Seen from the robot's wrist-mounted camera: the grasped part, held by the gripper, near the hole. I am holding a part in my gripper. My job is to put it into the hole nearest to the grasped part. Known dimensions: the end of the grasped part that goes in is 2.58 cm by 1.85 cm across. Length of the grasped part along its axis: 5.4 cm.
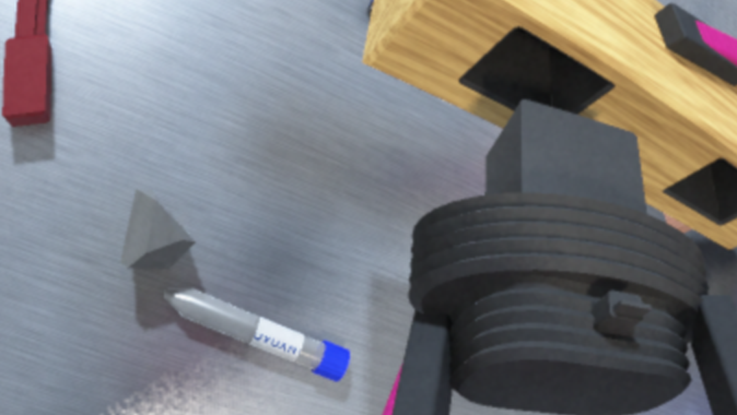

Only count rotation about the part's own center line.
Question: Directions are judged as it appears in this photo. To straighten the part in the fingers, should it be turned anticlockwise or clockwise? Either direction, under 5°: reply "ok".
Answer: anticlockwise
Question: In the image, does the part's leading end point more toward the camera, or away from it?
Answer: away
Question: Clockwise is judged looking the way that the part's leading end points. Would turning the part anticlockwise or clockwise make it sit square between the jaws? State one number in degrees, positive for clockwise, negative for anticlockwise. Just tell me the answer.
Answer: -26
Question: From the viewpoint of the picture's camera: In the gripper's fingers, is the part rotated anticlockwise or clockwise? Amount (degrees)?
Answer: clockwise, 26°
